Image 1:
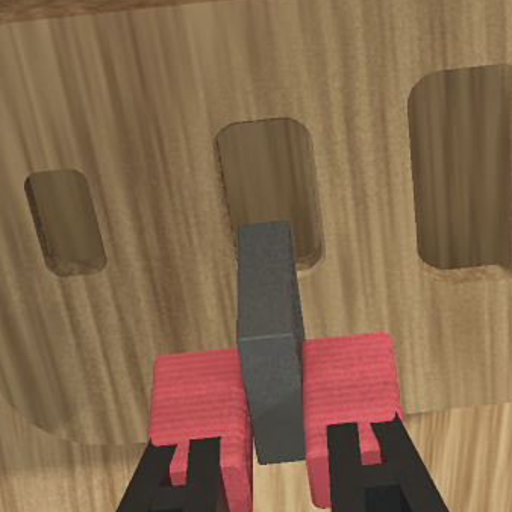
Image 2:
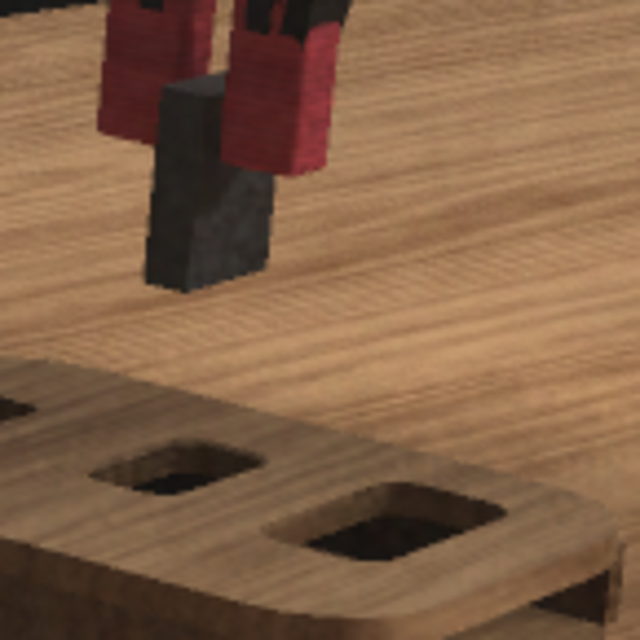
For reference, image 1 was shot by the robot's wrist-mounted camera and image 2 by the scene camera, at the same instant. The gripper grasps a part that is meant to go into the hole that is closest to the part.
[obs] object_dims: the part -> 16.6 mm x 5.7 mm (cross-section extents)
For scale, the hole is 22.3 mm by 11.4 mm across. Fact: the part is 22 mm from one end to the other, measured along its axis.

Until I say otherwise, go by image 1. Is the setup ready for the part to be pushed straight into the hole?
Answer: Yes. It's lined up and straight, so push it straight in.
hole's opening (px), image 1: [270, 202]
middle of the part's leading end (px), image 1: [272, 283]
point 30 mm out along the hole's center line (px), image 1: [274, 342]
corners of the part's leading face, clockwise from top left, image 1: [237, 224], [289, 218], [305, 339], [257, 344]
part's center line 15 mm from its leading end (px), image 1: [274, 363]
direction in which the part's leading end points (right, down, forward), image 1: [-0.07, -0.61, 0.79]
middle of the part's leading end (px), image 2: [205, 276]
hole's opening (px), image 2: [176, 466]
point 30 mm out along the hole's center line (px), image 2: [203, 197]
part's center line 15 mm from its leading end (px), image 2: [218, 140]
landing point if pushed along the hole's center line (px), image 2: [186, 463]
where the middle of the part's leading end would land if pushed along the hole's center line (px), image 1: [270, 190]
